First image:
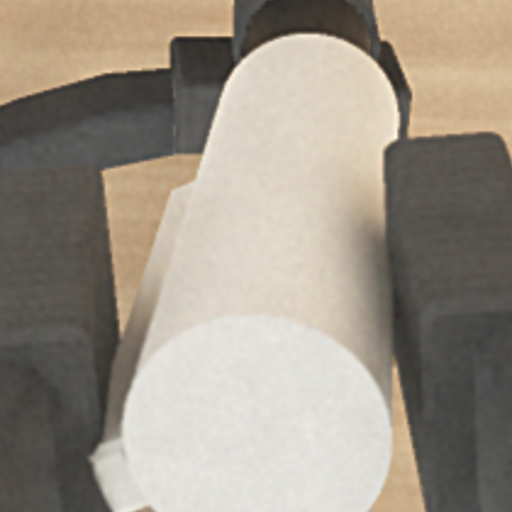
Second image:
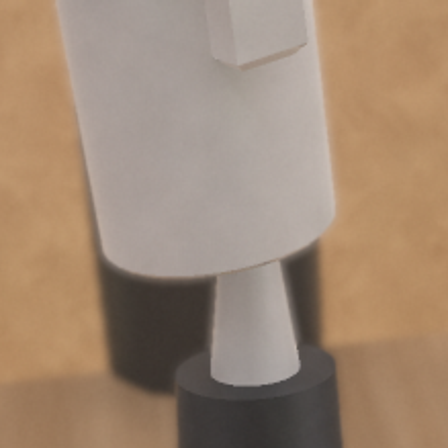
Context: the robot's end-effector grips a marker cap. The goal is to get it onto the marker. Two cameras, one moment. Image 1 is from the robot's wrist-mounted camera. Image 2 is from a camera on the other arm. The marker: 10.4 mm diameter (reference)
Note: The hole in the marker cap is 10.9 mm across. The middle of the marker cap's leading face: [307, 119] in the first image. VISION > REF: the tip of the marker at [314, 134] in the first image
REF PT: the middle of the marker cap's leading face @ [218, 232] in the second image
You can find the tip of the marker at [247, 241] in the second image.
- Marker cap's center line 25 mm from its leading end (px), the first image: [288, 235]
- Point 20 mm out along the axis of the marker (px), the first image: [324, 249]
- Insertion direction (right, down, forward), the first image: [0.11, -0.41, 0.91]
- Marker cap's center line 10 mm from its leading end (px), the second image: [191, 50]
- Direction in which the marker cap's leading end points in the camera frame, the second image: [0.19, 0.82, 0.54]
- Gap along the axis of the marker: 1 mm
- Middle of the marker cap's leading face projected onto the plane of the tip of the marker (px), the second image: [219, 246]
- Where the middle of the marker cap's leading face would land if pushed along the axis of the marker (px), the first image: [307, 115]

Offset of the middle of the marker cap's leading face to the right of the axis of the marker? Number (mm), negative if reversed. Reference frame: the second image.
-2

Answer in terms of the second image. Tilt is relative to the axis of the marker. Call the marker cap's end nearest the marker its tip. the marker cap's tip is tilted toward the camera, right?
no

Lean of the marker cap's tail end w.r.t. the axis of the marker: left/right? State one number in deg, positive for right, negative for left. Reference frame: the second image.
-4

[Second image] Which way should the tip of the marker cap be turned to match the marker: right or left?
Left

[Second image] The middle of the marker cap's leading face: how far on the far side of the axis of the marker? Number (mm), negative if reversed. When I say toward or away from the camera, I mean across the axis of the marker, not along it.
-1
